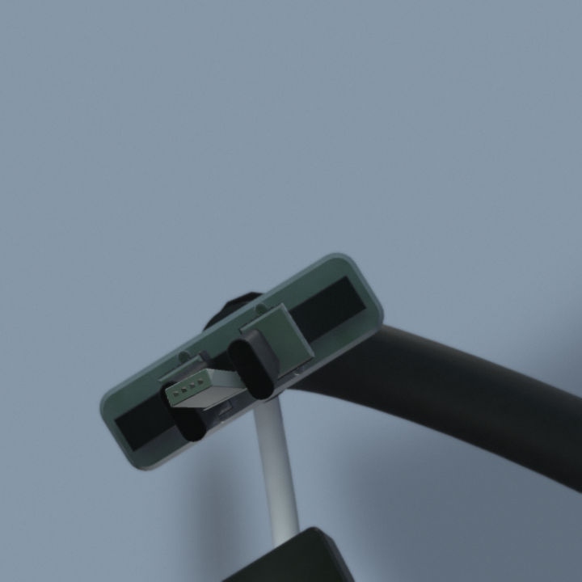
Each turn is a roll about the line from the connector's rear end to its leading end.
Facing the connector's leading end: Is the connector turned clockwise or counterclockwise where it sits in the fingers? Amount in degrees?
Clockwise, 8°
